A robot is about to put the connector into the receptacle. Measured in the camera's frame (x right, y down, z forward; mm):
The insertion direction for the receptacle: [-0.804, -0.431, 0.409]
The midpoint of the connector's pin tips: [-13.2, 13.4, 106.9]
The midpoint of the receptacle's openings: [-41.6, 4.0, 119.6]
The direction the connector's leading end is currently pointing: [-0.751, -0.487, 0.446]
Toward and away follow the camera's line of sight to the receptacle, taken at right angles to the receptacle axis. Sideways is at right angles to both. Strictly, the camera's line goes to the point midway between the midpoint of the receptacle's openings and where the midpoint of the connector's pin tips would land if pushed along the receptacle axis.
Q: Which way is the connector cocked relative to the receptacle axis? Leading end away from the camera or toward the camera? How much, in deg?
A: Away, 1 deg
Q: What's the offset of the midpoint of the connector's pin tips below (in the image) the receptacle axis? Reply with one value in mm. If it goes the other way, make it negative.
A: -5.1
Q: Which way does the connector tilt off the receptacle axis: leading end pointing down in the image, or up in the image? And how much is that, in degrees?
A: Up, 5 deg
